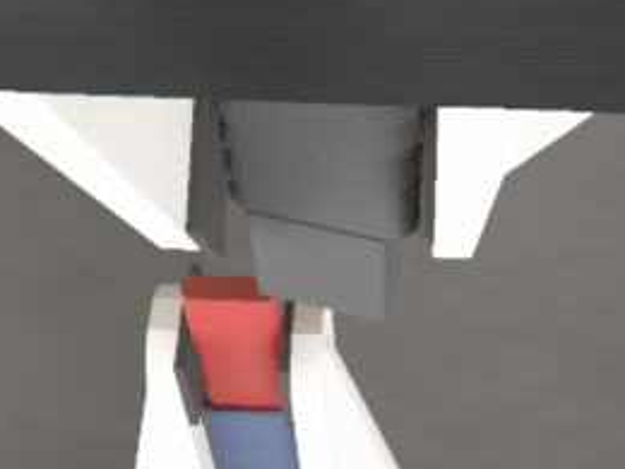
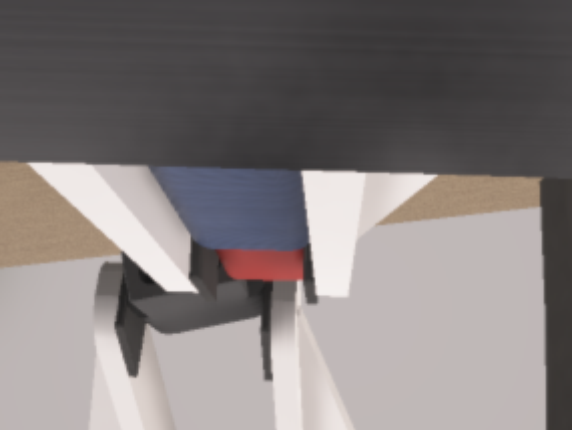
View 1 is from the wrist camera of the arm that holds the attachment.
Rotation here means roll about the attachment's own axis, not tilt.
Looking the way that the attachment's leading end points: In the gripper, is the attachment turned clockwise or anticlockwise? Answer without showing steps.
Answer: clockwise
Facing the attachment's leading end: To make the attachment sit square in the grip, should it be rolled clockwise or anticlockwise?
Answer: clockwise
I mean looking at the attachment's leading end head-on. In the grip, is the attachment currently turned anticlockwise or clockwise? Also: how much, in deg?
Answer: 13 degrees anticlockwise
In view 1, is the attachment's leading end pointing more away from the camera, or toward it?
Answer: away
